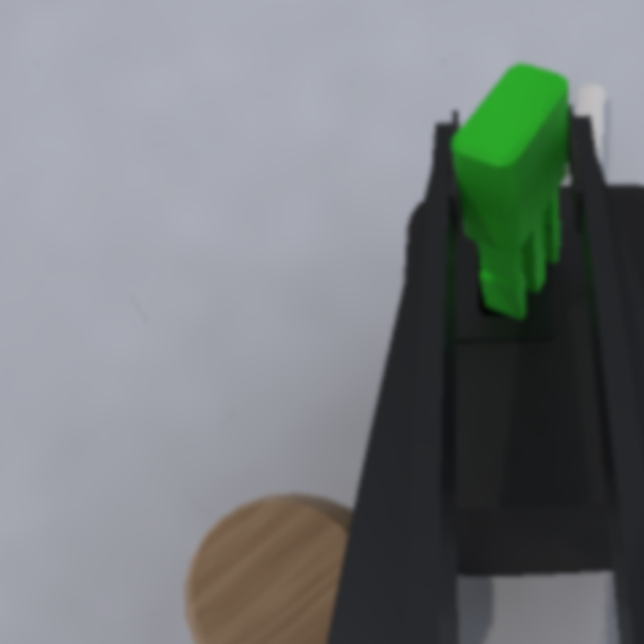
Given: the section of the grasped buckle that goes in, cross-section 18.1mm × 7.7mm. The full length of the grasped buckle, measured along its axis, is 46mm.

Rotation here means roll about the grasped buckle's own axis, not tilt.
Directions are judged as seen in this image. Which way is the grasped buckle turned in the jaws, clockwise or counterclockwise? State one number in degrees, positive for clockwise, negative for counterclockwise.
+29
